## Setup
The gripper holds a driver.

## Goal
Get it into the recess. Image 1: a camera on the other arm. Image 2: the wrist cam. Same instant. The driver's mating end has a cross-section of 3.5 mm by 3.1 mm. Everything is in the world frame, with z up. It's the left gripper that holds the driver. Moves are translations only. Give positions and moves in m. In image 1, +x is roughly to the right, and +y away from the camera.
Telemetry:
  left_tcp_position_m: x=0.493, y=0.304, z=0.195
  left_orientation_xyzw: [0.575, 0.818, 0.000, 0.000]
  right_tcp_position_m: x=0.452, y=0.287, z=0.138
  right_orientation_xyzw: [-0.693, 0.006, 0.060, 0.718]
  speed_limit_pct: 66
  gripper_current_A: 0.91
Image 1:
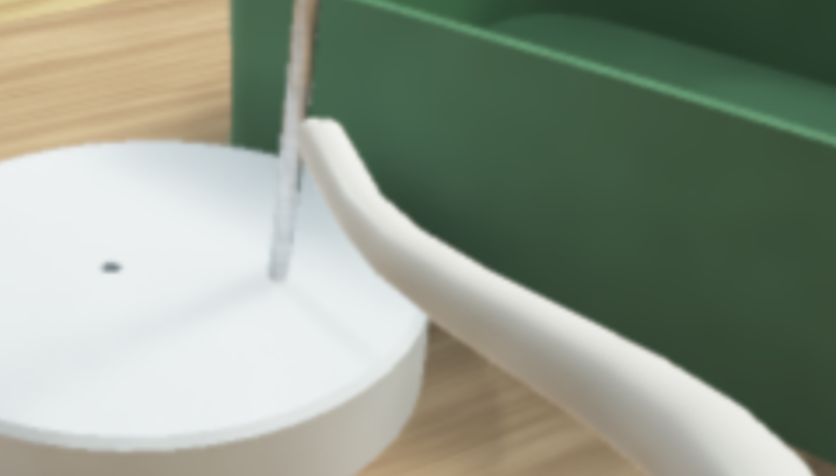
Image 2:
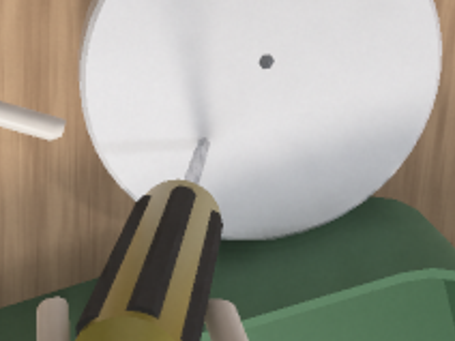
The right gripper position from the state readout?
x=0.452, y=0.287, z=0.138
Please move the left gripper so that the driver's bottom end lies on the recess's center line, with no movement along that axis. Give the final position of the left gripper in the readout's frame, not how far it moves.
x=0.467, y=0.310, z=0.195
